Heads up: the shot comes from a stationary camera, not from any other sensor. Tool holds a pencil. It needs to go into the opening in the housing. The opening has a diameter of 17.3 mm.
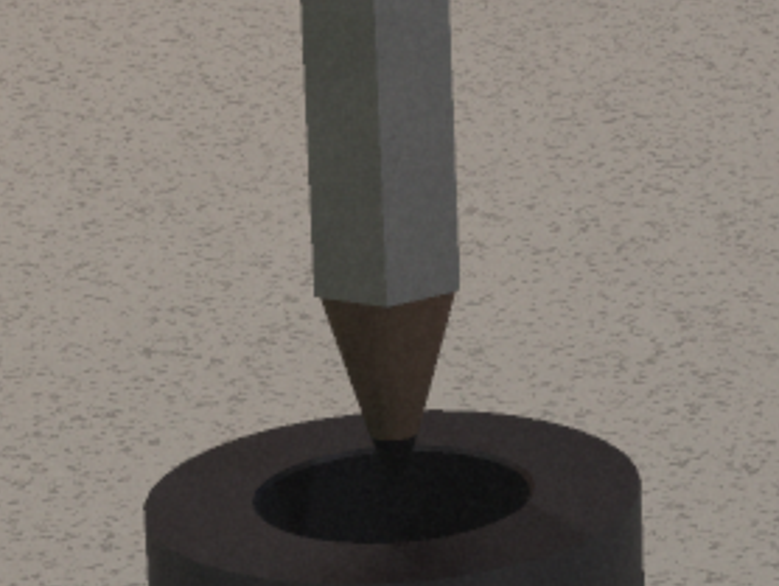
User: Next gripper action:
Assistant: It's lined up and straight, so push it straight in.
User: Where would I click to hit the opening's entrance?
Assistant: (394, 492)
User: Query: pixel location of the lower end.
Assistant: (396, 481)
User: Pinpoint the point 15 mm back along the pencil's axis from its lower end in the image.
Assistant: (386, 261)
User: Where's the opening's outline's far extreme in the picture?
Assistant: (392, 447)
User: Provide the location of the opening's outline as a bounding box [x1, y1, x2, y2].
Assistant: [258, 446, 528, 541]
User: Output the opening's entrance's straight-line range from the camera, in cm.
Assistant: 31.0 cm
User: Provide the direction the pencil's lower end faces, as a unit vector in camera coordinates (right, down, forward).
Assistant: [-0.01, 0.96, 0.26]
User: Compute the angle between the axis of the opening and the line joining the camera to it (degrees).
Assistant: 70
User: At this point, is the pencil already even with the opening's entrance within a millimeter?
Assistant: yes
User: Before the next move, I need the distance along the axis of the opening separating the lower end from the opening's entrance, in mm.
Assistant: 0.2
